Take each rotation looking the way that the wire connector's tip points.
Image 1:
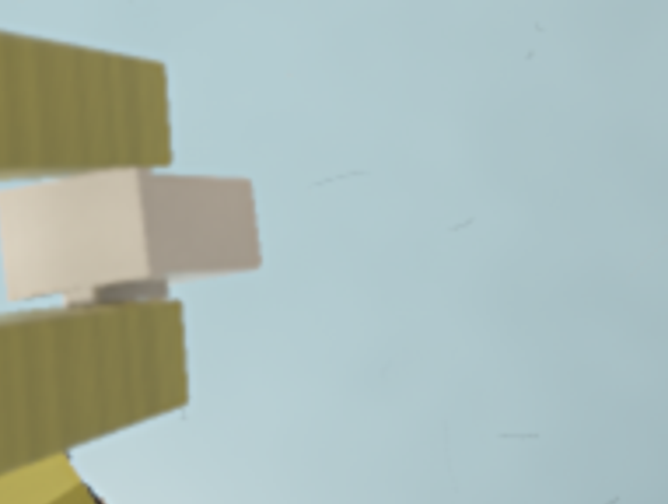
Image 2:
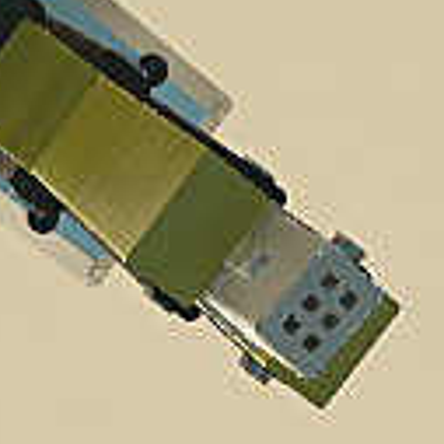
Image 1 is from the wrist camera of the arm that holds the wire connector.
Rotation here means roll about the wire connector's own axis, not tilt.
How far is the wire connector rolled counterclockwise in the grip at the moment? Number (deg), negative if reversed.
+5

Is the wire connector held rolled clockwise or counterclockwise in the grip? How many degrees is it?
5 degrees counterclockwise
